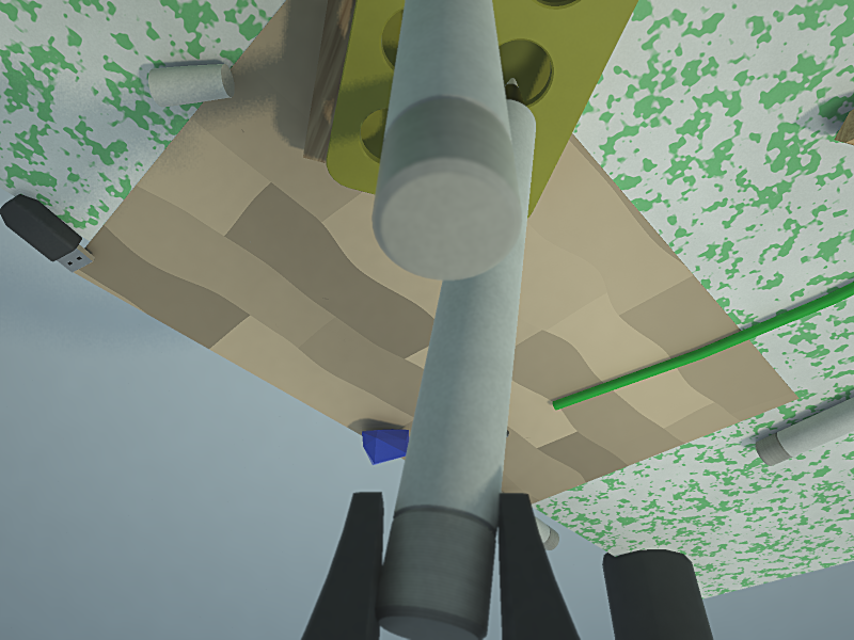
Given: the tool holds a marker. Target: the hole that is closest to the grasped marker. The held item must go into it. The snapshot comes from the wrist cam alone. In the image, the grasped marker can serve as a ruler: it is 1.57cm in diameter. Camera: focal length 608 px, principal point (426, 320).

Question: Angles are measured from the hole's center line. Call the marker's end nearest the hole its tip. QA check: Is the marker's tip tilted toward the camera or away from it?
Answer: The tip is tilted 3° toward the camera.

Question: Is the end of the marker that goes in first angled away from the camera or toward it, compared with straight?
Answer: toward

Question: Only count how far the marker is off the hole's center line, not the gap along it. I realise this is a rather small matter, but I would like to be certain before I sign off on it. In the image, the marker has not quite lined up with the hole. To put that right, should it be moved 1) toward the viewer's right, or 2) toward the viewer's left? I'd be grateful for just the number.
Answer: 1

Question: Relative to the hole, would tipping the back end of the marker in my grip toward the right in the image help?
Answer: Yes

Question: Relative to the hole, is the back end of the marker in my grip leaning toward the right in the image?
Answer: No
